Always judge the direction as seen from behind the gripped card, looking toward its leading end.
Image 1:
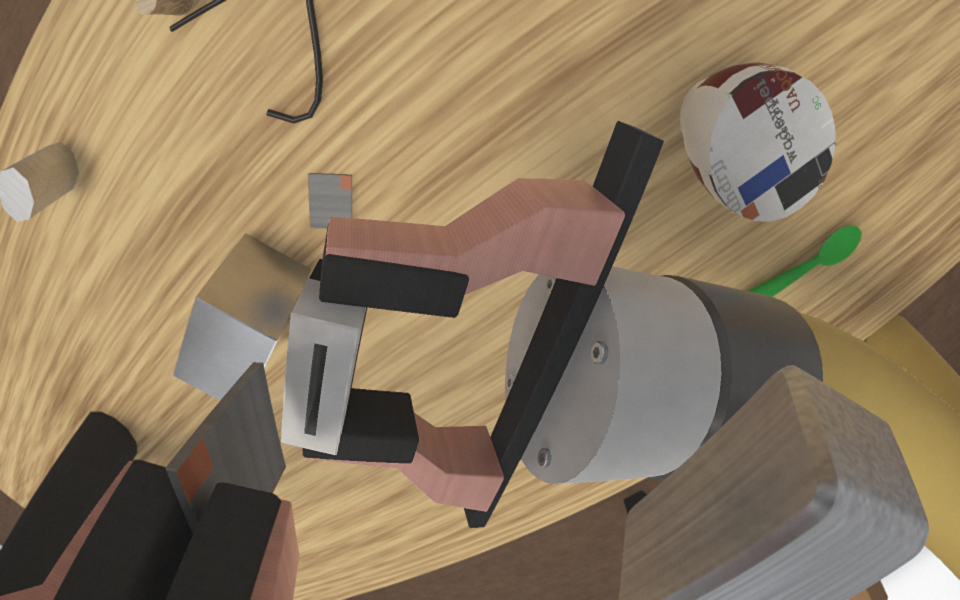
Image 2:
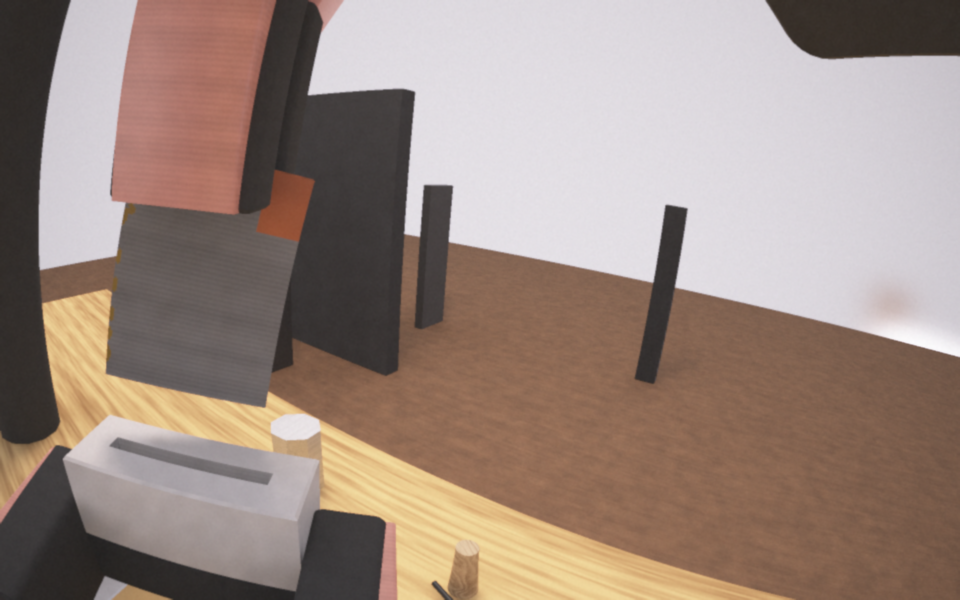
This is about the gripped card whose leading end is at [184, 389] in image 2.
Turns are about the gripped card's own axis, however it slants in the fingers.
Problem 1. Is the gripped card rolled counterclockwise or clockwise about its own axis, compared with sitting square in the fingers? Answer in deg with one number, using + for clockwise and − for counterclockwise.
-9.1
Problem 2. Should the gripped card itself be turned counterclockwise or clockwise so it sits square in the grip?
clockwise
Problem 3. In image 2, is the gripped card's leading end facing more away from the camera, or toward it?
away
